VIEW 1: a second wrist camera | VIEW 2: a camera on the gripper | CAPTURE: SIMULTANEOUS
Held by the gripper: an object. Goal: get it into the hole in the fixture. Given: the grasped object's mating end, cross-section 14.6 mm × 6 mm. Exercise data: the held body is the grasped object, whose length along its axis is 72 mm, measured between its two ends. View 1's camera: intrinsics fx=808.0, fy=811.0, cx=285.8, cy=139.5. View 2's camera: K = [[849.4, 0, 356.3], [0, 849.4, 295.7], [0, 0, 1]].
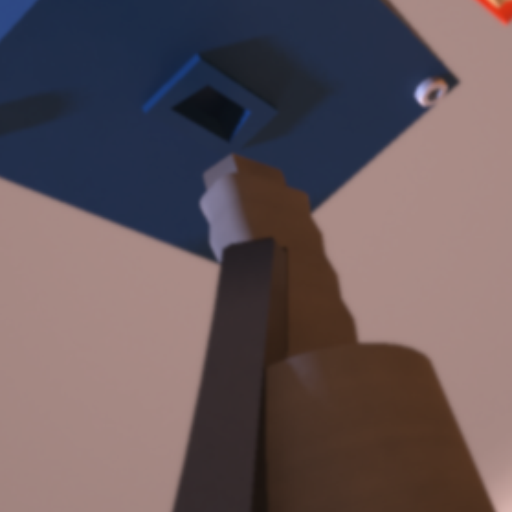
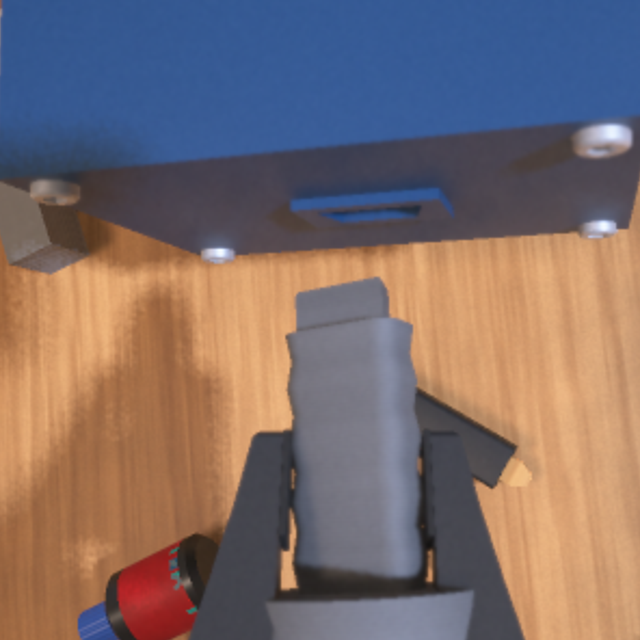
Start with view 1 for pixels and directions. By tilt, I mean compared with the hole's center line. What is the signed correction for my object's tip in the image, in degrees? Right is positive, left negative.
-8°

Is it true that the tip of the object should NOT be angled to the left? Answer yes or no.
no

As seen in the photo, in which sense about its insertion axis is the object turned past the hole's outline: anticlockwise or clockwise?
anticlockwise

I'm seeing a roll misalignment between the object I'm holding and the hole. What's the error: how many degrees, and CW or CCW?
13° CCW

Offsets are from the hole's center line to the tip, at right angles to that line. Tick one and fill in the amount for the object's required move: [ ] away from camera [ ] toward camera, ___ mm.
Toward camera, 4.5 mm

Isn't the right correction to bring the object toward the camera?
Yes
